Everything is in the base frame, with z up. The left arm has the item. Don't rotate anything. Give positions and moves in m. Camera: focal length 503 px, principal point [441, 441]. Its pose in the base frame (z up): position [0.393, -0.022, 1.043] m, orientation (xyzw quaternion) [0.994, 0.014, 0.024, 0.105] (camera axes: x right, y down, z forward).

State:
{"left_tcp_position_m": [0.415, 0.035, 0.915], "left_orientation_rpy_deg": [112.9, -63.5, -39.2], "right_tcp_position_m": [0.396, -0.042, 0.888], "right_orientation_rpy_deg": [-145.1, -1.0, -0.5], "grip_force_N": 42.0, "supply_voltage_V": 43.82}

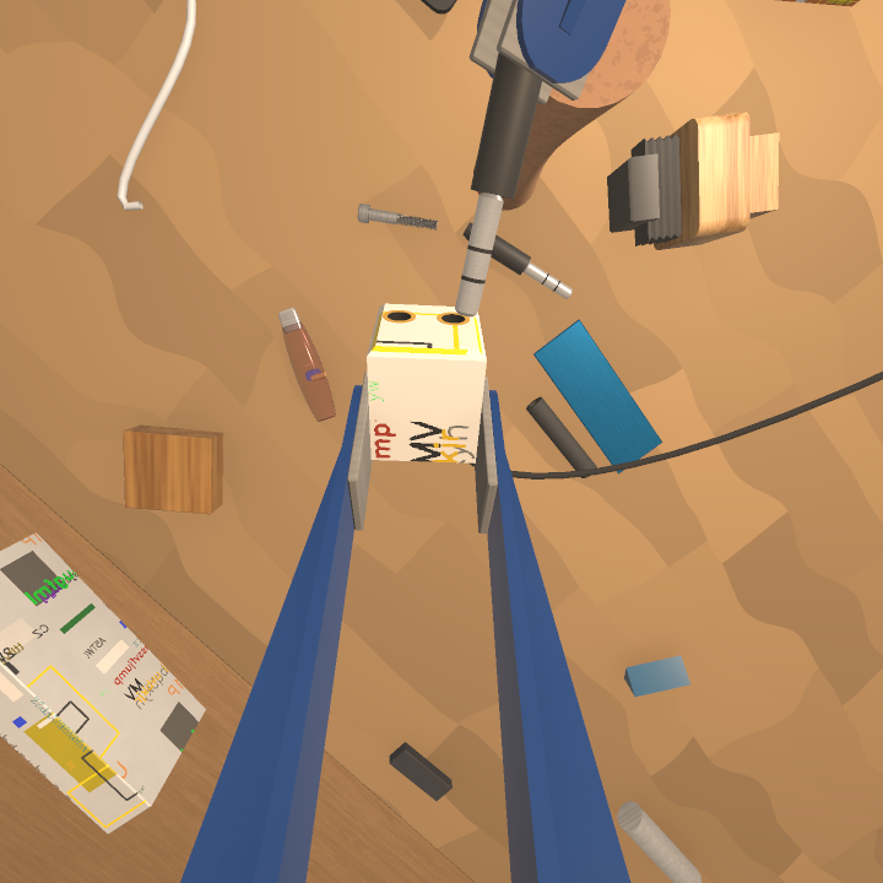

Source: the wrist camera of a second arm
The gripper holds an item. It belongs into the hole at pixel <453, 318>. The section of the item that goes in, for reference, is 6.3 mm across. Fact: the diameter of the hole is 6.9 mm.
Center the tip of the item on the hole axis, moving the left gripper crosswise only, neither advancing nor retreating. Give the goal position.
[0.412, 0.039, 0.907]
